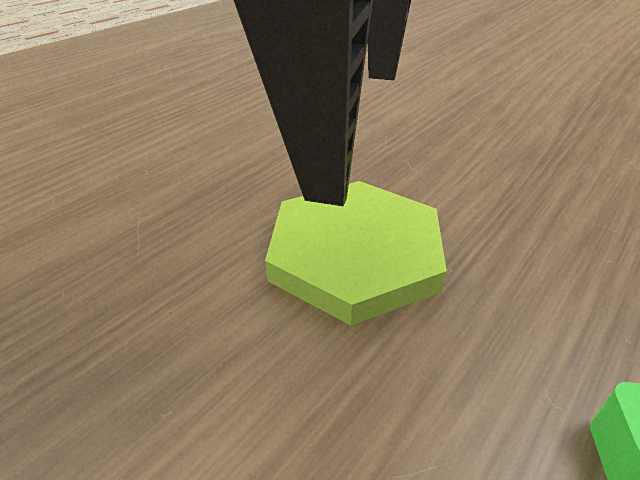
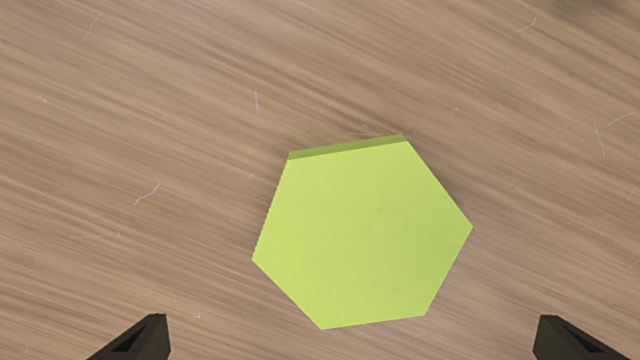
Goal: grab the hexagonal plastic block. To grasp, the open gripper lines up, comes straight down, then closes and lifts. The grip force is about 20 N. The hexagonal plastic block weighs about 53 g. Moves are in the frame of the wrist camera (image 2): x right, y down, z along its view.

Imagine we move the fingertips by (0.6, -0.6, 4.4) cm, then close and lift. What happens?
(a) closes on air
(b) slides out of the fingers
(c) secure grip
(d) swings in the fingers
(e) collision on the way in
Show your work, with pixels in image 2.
Open fingertips: (227, 272) and (490, 273)
Their height above the table: 1.7 cm
Way in: clear.
Between the pads: nothing. They close 0.5 cm short of it.
Answer: a
